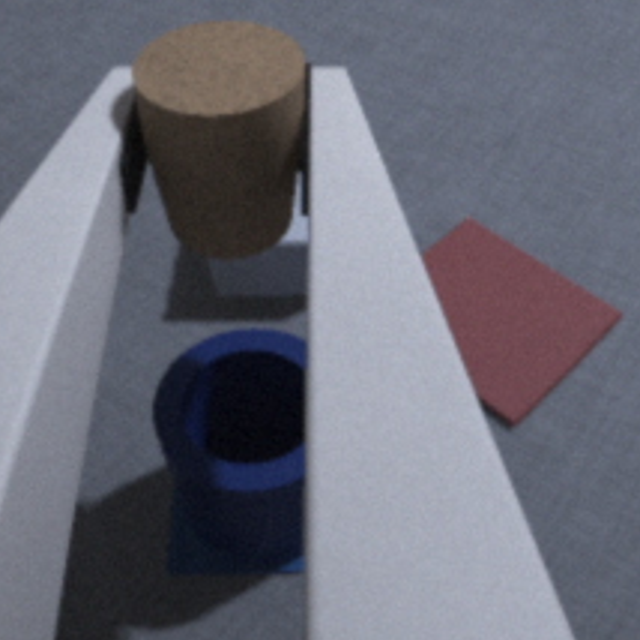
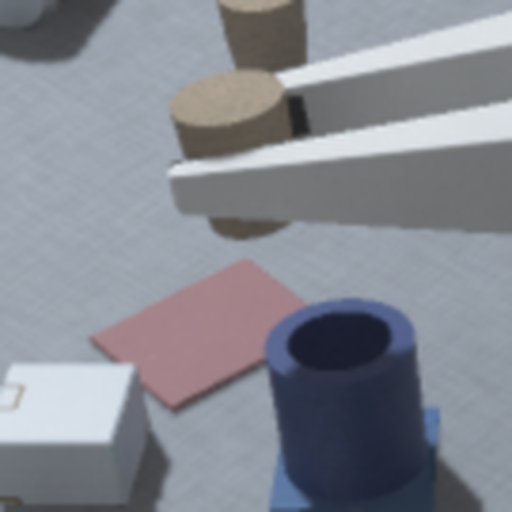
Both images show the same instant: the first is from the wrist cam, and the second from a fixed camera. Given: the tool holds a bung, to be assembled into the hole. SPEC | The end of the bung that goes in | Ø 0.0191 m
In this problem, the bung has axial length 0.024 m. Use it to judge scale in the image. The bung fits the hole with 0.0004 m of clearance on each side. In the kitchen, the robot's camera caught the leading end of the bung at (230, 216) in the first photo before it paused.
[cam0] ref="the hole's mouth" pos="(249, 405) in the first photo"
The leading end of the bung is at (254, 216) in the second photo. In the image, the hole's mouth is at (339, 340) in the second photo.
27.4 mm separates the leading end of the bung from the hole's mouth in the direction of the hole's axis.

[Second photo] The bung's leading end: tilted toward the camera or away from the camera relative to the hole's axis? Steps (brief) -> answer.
Leading end at (254, 216)
20 mm back along its center line: (230, 115)
If it were straight, that would be at (238, 116)
The difference has a component of 2.1 px away from the camera
At about 2.77 px/mm, that's 2.1 / 2.77 = 0.8 mm
Its rear end leans asin(0.8 / 20) = 2° that way, so its leading end points toward the camera
Answer: Toward
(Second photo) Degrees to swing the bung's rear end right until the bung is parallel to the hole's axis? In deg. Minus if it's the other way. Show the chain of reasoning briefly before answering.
Leading end at (254, 216)
20 mm back along its center line: (230, 115)
If it were straight, that would be at (238, 116)
The difference has a component of 7.6 px left
At about 5.79 px/mm, that's 7.6 / 5.79 = 1.3 mm
Its rear end leans asin(1.3 / 20) = 4° that way, so its leading end points right
Answer: 4
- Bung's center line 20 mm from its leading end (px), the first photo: (219, 89)
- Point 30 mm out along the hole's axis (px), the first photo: (226, 272)
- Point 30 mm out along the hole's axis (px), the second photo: (319, 199)
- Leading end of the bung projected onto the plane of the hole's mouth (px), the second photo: (275, 344)
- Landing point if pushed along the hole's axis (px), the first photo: (249, 339)
